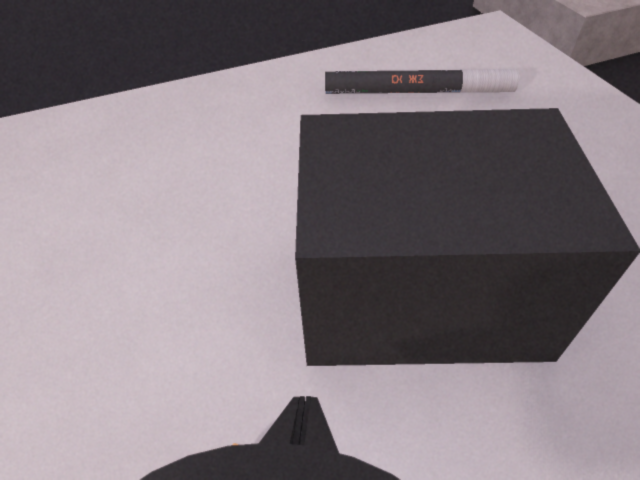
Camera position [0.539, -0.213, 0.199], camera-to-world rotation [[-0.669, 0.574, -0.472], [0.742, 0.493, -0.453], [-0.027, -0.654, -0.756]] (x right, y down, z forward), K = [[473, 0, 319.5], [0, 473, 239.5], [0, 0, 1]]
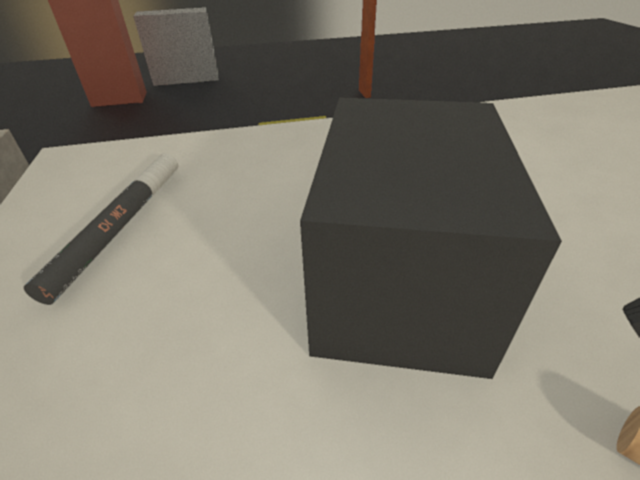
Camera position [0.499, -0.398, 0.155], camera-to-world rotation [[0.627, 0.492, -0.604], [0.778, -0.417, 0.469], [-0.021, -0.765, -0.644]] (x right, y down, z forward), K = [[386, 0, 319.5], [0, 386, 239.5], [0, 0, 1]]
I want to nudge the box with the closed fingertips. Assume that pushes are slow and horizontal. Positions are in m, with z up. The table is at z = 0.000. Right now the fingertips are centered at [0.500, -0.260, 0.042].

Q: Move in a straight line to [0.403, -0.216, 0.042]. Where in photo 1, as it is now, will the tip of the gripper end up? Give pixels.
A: [560, 300]

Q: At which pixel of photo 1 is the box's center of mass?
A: [429, 239]

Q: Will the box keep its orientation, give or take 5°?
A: No

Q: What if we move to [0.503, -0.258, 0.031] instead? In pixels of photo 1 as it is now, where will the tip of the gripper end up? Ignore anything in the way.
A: [305, 433]

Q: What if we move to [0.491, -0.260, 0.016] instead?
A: [325, 418]
